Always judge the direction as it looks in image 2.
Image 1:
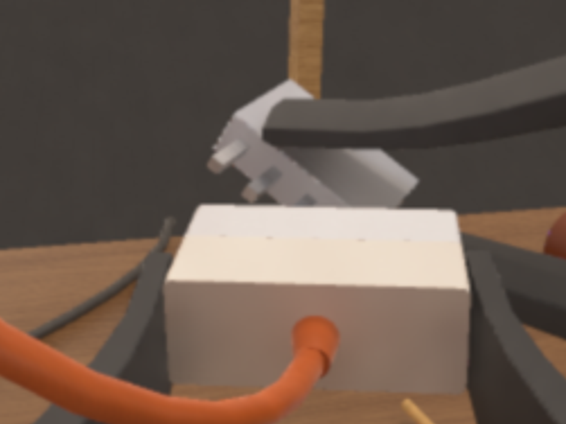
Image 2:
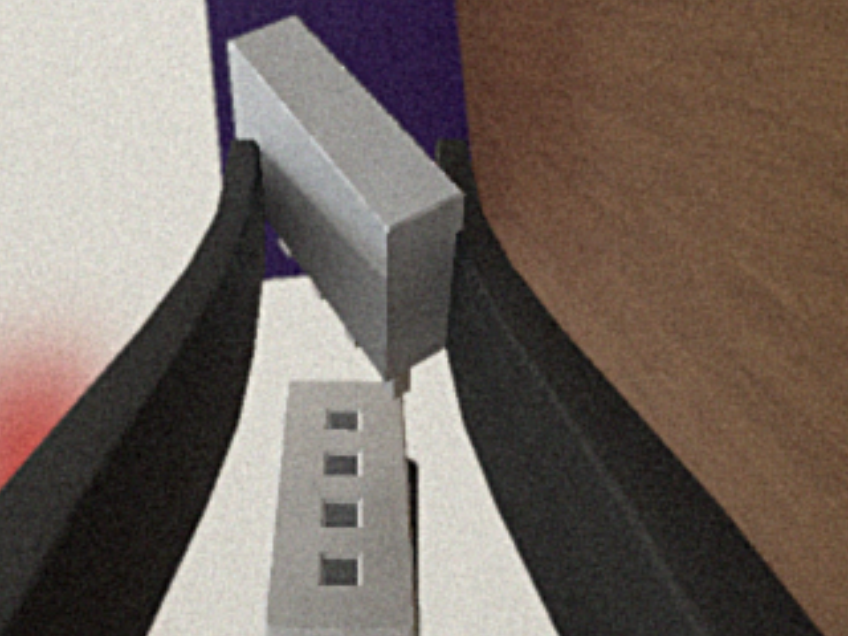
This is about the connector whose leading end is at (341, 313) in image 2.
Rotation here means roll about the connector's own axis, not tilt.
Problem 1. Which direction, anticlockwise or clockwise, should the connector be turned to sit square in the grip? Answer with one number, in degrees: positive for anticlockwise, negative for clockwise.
-32
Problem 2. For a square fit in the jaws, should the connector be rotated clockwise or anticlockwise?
clockwise
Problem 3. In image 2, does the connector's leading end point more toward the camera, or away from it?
away
